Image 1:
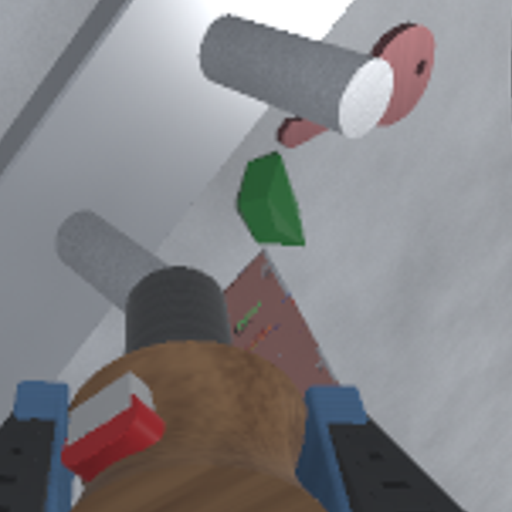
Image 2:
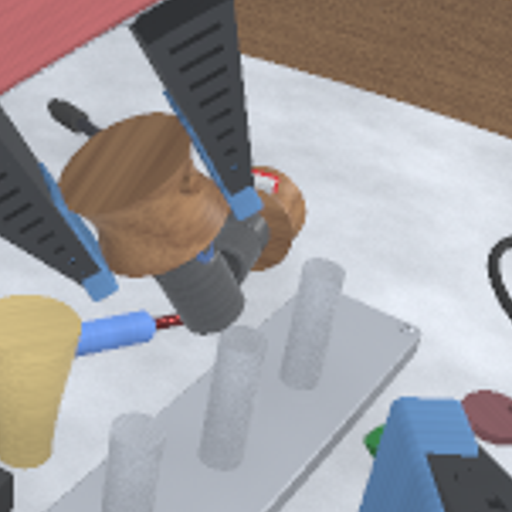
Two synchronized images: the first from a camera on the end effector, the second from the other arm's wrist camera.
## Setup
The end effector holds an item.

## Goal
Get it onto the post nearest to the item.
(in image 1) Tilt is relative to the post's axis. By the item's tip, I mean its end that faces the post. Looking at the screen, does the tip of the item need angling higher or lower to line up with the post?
Lower

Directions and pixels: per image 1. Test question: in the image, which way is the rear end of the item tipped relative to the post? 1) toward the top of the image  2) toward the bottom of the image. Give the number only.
2

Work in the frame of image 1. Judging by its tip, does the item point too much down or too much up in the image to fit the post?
up

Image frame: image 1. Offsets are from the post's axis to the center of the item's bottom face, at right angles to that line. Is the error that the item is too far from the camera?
No

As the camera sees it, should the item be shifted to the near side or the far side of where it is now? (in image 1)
the far side

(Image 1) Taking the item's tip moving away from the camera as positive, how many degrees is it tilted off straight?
22.9°

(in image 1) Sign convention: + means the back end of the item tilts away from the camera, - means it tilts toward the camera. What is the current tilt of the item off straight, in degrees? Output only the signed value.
-22.9
